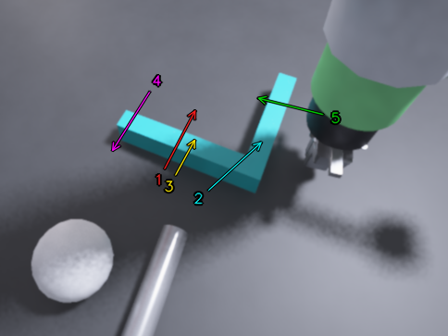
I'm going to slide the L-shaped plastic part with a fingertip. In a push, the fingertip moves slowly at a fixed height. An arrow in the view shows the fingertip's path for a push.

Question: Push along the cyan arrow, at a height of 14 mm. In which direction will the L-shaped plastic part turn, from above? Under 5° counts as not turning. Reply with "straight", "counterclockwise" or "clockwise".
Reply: counterclockwise
